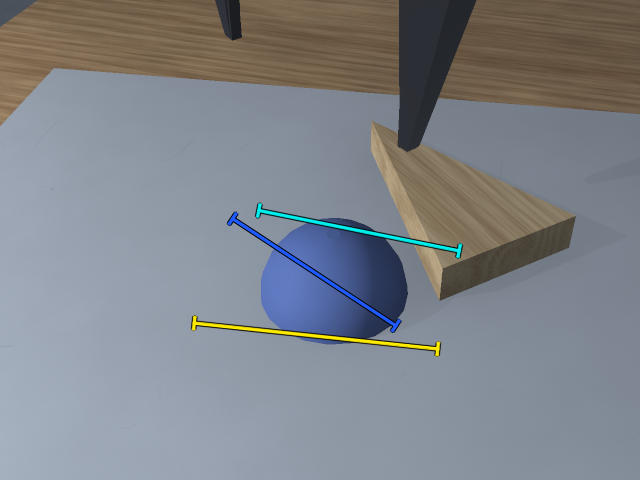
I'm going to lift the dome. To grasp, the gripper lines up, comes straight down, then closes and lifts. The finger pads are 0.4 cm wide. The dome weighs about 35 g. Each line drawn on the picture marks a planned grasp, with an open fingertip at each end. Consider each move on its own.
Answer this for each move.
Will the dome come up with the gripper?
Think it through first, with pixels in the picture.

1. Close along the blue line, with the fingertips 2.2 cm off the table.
Open fingertips: (232, 218) and (395, 325)
Way in: clear.
The fingers overlap it by 0.6 cm from their tips.
They meet a corner or a slope.
That's too steep for friction to hold.
Answer: No.

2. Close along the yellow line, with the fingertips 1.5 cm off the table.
Open fingertips: (194, 323) and (437, 348)
Way in: clear.
Between the pads: nothing. They close 1.2 cm to the side of it.
Answer: No.
